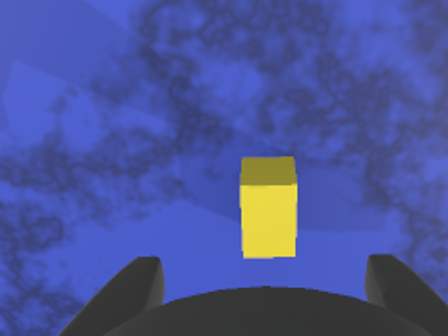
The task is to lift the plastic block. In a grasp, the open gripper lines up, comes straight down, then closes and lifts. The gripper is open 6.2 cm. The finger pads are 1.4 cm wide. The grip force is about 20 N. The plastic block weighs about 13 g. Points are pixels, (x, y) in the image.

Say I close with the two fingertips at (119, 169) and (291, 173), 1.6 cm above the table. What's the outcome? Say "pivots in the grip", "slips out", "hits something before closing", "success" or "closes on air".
hits something before closing
